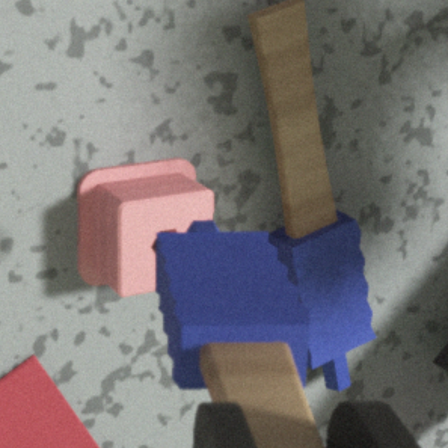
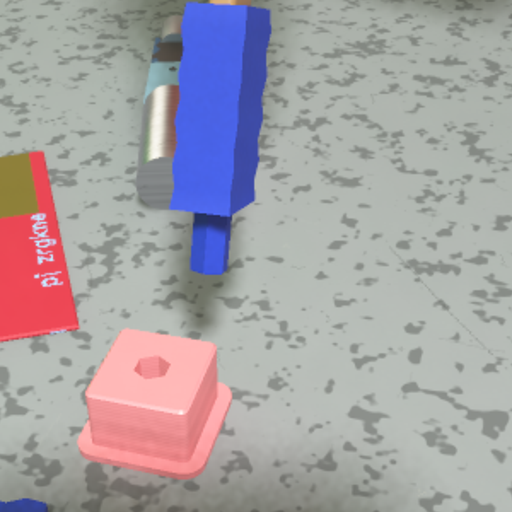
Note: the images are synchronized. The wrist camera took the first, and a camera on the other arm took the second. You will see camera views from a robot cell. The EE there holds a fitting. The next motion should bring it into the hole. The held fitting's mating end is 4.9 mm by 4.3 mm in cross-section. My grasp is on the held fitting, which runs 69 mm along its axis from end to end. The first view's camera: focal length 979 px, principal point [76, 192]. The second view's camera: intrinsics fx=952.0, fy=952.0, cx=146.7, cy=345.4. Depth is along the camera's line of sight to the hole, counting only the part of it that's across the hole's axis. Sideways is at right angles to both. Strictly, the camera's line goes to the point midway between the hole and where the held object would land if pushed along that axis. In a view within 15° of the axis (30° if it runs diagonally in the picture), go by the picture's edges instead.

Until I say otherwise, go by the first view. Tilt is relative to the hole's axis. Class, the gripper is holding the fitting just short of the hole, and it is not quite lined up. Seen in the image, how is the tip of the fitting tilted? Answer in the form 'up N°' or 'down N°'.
up 14°

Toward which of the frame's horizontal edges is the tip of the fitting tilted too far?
Toward the top edge

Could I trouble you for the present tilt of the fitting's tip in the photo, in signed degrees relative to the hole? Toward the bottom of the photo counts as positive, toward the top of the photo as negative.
-14°

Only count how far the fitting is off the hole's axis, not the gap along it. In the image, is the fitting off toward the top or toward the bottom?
Top

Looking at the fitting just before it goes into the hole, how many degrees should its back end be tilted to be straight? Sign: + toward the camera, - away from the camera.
-17°

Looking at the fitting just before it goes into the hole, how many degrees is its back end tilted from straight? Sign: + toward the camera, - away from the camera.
+17°

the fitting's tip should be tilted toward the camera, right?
yes

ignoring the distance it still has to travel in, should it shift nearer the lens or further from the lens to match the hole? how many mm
further from the lens, 7.2 mm

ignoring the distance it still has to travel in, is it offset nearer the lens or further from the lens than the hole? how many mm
nearer the lens, 7.2 mm

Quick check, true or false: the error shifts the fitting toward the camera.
True
